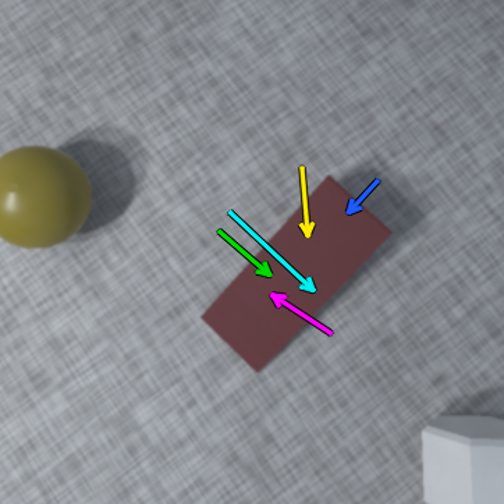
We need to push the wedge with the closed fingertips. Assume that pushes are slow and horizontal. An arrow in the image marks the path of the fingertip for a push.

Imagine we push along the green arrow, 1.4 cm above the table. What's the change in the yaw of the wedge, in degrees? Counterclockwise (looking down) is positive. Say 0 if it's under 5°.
19
